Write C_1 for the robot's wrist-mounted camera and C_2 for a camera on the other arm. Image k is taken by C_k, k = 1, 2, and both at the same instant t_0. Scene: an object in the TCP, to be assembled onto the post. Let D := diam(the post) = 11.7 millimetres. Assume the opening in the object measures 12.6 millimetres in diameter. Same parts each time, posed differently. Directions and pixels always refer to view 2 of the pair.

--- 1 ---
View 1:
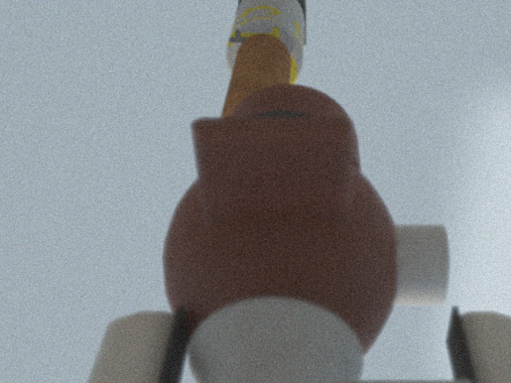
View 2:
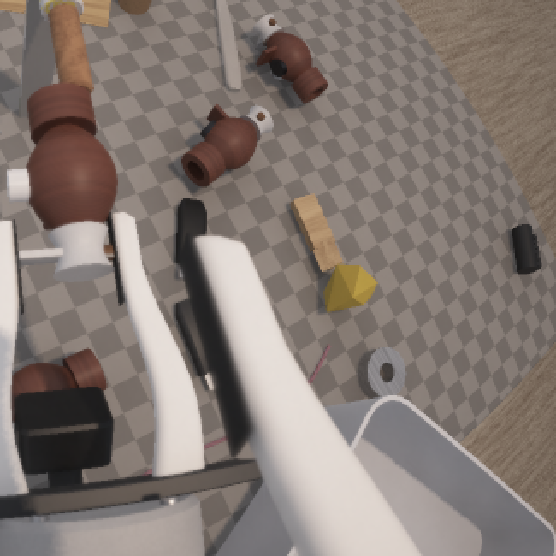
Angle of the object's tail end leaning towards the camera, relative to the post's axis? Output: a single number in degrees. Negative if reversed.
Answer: 0.0
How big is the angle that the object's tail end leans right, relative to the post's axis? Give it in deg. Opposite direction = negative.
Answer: 0.0

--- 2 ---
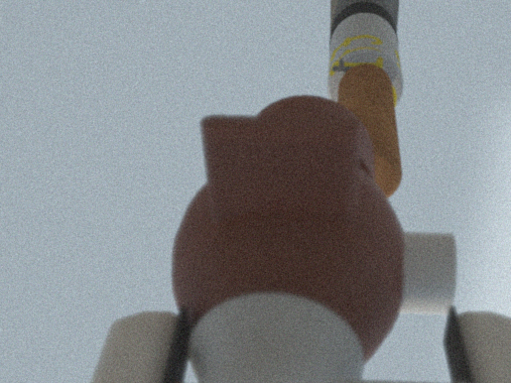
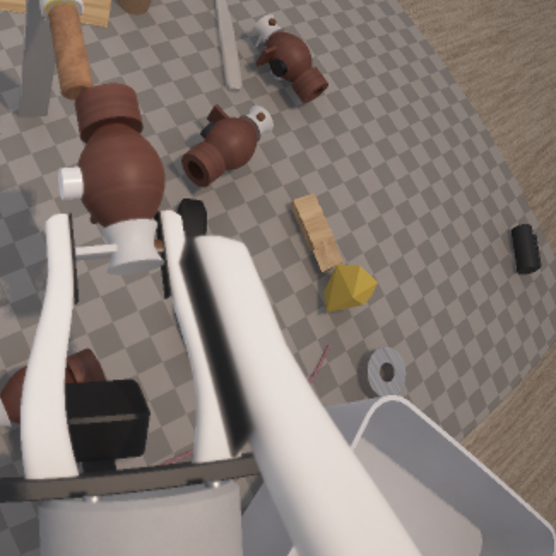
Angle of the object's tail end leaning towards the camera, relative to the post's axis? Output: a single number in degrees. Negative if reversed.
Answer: -2.6
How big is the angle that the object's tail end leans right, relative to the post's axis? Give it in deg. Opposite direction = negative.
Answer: 0.2

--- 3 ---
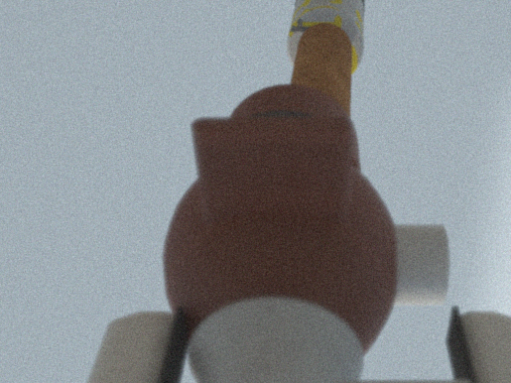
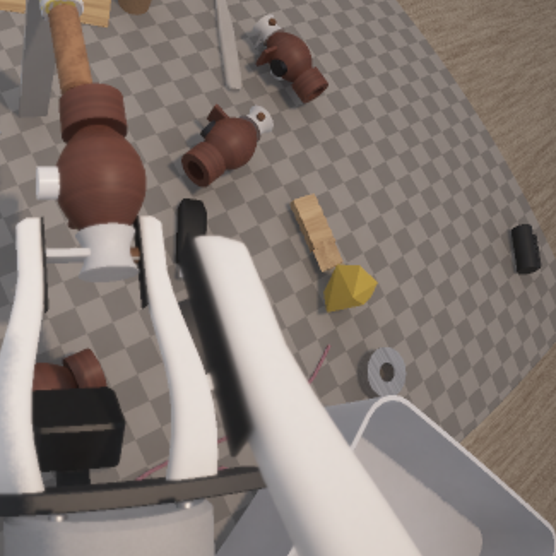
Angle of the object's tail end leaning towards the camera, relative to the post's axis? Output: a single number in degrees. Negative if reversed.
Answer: -0.1
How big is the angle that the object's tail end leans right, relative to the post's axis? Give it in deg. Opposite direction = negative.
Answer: -3.0

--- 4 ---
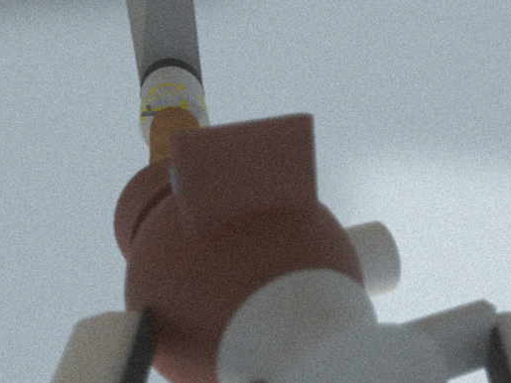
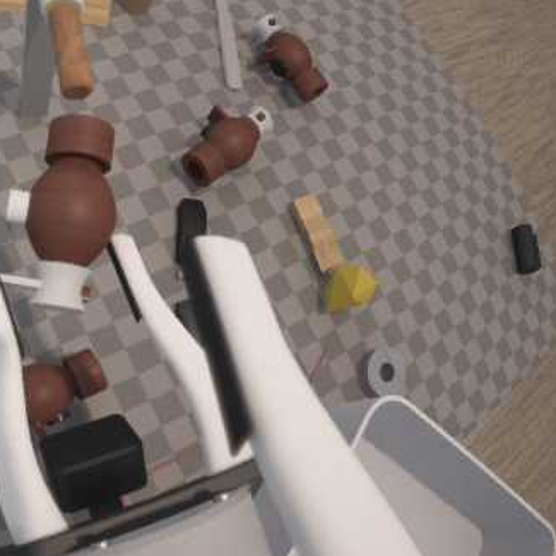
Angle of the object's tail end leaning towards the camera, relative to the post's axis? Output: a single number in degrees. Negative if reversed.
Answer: -4.6
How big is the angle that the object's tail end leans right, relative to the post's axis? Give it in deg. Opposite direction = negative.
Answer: -15.7
